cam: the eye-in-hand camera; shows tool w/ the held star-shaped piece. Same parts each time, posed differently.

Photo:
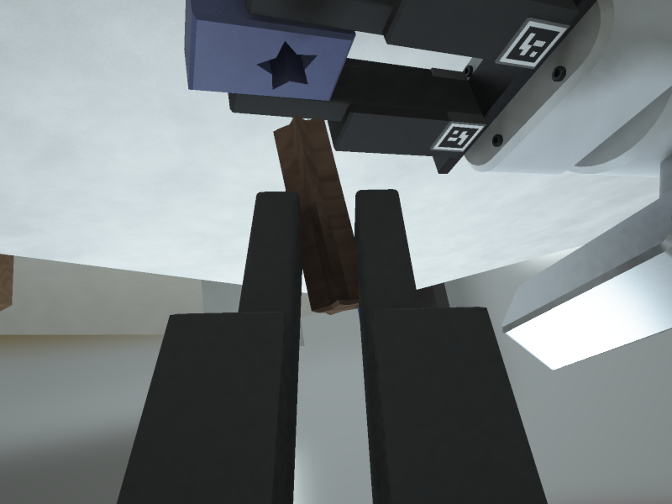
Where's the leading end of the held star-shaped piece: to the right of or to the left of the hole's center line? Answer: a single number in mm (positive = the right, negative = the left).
-0.6

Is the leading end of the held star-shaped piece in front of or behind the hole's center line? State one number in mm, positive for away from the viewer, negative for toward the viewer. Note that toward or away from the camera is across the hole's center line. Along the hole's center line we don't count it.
1.6
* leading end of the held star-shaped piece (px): [299, 127]
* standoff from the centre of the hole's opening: 21.7 mm

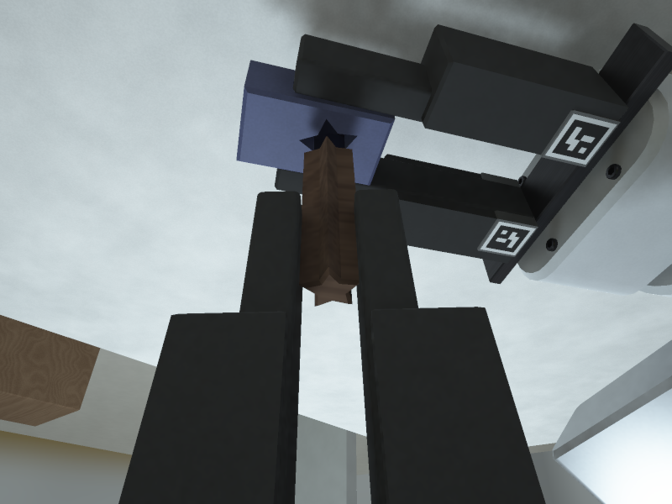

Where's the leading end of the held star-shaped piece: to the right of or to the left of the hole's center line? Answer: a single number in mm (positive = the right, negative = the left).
-0.1

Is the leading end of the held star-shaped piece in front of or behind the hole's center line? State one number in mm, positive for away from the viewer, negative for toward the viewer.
0.0
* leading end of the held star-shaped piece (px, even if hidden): [328, 155]
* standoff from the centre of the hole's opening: 5.3 mm

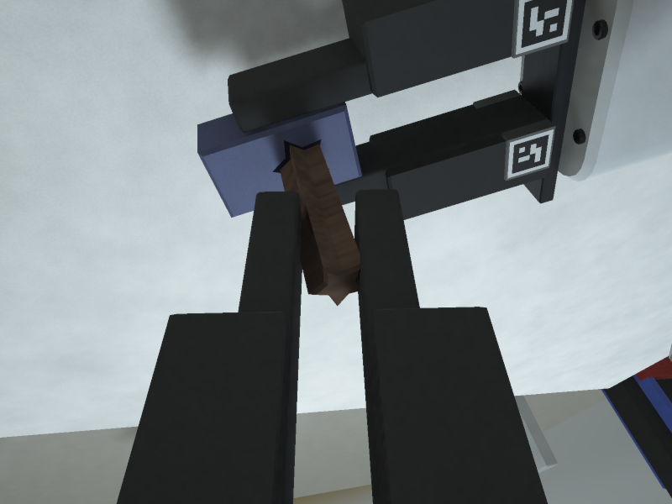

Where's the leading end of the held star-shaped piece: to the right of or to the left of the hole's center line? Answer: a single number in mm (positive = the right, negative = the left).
0.6

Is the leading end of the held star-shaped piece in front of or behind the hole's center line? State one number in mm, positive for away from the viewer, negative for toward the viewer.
-0.4
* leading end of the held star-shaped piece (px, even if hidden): [303, 161]
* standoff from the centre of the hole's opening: 0.2 mm

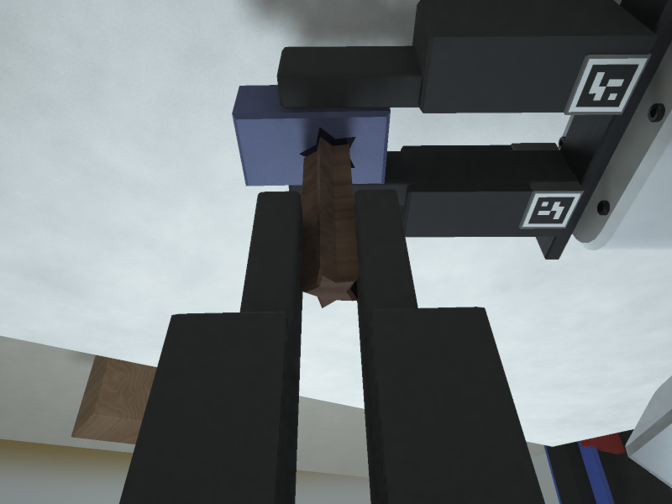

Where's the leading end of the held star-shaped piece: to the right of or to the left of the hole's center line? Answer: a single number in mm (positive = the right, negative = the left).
-0.5

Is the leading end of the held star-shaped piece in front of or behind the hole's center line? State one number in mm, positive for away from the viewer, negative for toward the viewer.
0.8
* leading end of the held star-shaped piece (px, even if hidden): [328, 155]
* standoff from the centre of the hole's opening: 0.2 mm

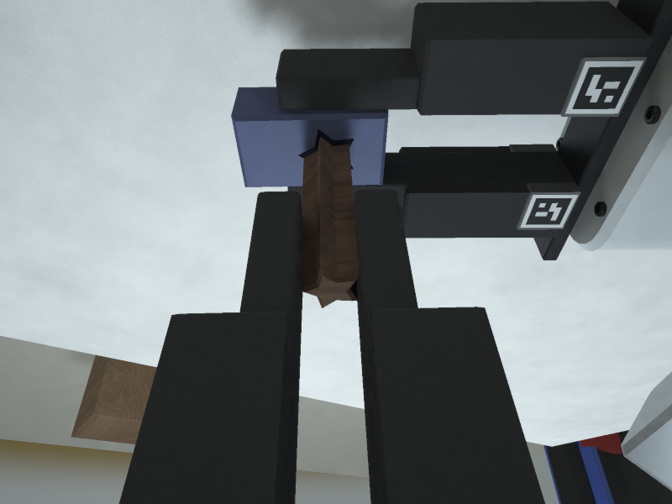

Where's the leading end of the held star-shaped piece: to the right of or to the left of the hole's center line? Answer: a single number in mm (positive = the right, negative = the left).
0.0

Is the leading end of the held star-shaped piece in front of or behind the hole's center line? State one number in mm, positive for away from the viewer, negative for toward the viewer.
0.0
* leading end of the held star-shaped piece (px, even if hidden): [328, 155]
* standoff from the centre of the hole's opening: 0.6 mm

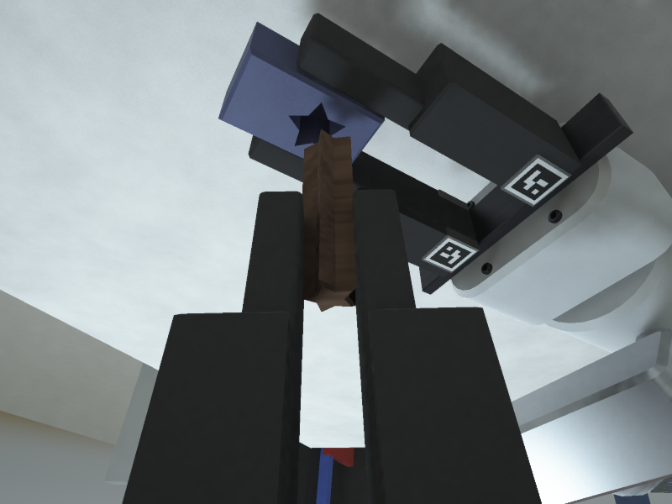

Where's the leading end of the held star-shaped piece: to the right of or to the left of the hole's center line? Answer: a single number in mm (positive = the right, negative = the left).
4.6

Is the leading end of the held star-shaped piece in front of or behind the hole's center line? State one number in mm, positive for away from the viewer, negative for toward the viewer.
-0.7
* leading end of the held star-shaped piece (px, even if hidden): [329, 146]
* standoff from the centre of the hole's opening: 10.2 mm

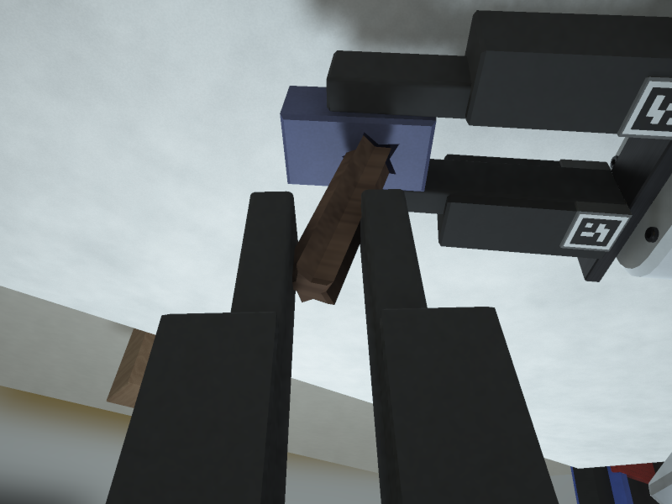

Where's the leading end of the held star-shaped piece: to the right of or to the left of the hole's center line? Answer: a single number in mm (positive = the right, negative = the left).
-0.5

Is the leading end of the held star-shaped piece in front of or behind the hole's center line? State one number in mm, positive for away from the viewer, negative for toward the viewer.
-2.1
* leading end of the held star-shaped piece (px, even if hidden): [371, 155]
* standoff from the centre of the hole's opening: 1.6 mm

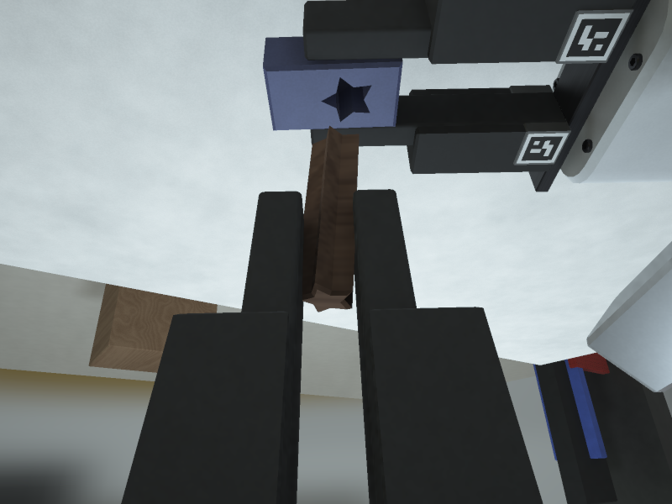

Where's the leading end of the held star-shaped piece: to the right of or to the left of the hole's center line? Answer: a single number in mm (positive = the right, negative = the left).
-4.4

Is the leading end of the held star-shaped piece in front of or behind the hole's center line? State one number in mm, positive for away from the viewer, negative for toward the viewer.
-6.4
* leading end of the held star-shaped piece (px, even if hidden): [338, 143]
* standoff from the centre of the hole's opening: 29.1 mm
